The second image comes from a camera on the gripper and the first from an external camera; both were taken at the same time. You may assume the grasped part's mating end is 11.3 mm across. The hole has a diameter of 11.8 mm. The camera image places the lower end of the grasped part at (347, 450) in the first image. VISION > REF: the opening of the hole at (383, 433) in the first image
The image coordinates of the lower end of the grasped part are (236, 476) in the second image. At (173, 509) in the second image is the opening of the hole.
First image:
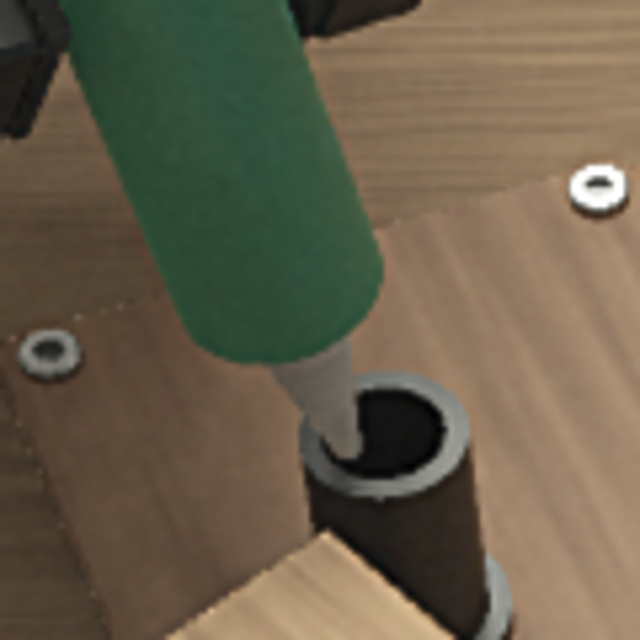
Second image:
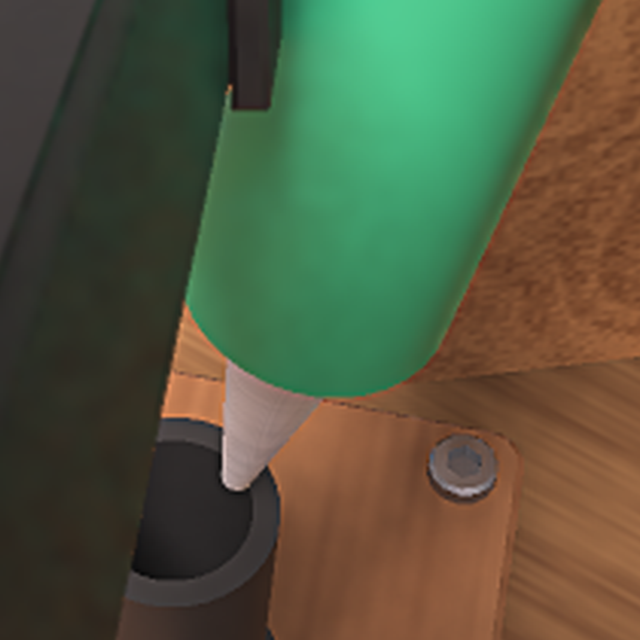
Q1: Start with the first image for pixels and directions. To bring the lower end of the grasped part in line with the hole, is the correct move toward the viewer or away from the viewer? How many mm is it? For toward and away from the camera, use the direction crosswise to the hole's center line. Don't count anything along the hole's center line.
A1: Away, 3.3 mm

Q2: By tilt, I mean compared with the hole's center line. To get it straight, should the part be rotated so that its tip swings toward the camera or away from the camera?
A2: Toward the camera

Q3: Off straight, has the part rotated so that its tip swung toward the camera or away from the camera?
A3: Away from the camera

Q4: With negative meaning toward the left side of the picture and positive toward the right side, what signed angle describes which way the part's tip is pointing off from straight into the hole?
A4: +8.6°

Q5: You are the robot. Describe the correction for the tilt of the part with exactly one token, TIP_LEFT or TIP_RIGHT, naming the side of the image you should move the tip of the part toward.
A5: TIP_LEFT
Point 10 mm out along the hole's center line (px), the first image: (373, 362)
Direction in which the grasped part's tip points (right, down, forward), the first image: [0.08, 0.54, 0.84]
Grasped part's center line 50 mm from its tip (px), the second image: (410, 38)
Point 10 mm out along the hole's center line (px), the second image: (179, 431)
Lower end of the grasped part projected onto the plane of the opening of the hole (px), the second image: (235, 491)
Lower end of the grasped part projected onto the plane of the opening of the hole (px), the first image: (350, 464)

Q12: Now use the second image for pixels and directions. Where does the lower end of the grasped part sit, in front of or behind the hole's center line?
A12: Behind

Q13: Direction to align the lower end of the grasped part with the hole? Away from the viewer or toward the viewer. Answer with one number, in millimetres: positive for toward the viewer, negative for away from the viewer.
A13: +1.8
